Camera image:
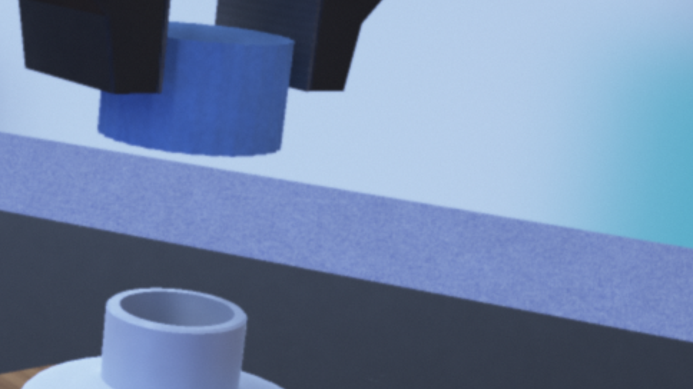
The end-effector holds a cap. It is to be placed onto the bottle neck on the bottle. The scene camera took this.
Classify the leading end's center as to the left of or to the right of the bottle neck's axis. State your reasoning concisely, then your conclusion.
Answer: Leading end at (189, 137), bottle neck at (177, 308)
Gap along the axis ≈ 26.7 mm
Pushed straight on, it lands at (171, 310)
Its miss has a component of 5.1 px to the left
Scale that way ≈ 6.55 px/mm
Offset = 5.1 / 6.55 = 0.8 mm
Answer: Left

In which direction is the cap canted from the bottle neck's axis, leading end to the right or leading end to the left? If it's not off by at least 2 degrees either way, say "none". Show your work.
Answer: Leading end at (189, 137)
10 mm back along its center line: (196, 69)
If it were straight, that would be at (196, 69)
The difference has a component of 0.0 px to the left
At about 6.92 px/mm, that's 0.0 / 6.92 = 0.0 mm
Its rear end leans asin(0.0 / 10) = 0° that way
Answer: none
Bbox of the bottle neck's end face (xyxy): [109, 288, 243, 329]
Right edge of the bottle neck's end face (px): (244, 315)
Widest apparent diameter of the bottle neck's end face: 135 px
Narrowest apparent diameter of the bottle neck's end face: 39 px
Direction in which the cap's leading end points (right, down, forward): [-0.09, 0.95, 0.28]
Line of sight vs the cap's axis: 80 degrees
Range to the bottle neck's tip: 20.8 cm
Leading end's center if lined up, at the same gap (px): (194, 136)
